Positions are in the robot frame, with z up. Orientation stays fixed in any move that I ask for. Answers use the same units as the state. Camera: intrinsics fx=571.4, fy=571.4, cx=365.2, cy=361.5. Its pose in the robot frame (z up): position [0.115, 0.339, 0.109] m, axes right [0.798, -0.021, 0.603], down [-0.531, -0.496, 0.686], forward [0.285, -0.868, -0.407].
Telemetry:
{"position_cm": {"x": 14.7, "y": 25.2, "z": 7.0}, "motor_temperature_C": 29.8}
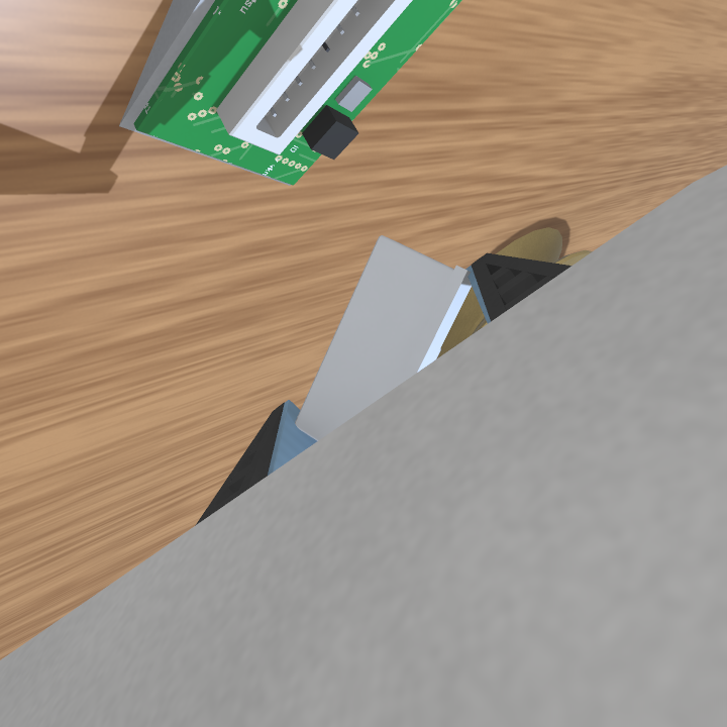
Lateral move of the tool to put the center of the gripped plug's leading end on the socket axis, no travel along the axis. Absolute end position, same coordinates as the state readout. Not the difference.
{"x": 16.6, "y": 26.0, "z": 7.5}
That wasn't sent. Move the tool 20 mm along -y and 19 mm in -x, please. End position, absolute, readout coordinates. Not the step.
{"x": 12.8, "y": 23.2, "z": 7.0}
